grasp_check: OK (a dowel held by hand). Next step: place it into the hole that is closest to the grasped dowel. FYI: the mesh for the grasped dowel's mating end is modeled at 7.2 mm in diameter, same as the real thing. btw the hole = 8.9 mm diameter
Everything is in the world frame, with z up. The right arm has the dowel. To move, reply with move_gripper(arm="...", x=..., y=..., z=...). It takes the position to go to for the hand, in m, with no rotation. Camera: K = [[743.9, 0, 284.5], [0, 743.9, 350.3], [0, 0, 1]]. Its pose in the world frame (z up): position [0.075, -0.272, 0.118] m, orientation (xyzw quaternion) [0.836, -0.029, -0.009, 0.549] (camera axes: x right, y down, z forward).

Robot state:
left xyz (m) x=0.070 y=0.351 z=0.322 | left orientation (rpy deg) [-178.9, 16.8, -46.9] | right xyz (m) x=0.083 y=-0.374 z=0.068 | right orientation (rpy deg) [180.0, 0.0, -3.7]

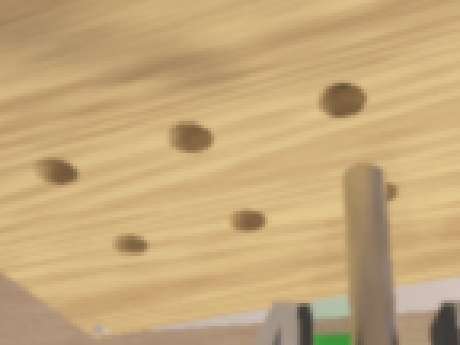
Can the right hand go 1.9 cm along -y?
move_gripper(arm="right", x=0.083, y=-0.393, z=0.068)
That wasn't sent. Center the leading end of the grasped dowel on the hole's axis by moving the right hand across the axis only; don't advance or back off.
move_gripper(arm="right", x=0.080, y=-0.377, z=0.068)
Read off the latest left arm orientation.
[-178.9, 16.8, -46.9]
